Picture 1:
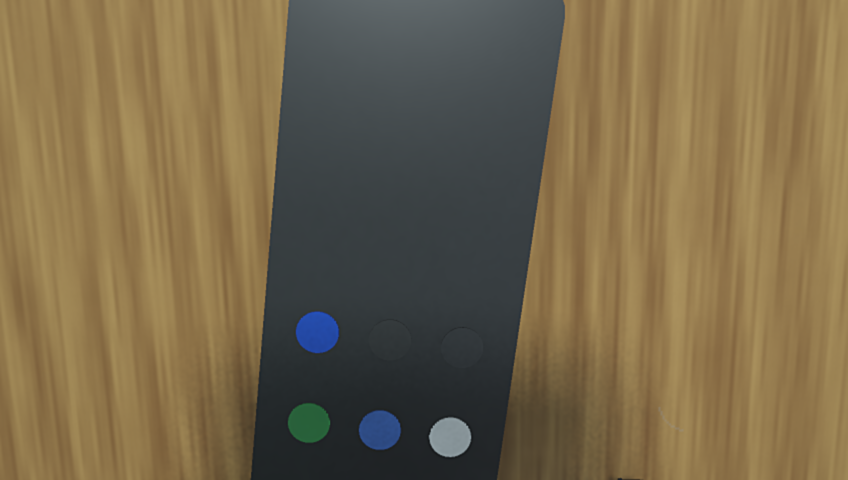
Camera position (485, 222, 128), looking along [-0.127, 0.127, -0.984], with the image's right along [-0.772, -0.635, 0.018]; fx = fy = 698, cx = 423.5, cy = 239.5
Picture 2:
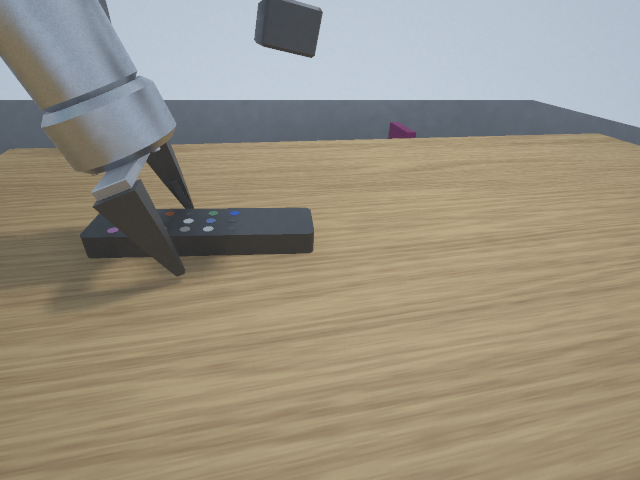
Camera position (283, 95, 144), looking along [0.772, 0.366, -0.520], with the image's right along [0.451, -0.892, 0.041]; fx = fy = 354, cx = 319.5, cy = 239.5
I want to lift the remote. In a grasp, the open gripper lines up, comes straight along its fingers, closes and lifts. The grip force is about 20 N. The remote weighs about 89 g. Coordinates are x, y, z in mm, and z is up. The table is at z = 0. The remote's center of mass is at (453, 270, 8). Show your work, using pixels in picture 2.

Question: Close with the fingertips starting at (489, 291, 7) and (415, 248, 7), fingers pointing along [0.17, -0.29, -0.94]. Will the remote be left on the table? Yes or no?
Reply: Open fingertips: (216, 207) and (191, 266)
Their height above the table: 7 mm
Way in: clear.
The fingers overlap it by 11 mm from their tips.
Width at the pads: 41 mm
Once gripped, the pads press on it head-on.
Weight: about 89 g
Center of mass: (206, 230)
The pads can hold that.
Answer: No
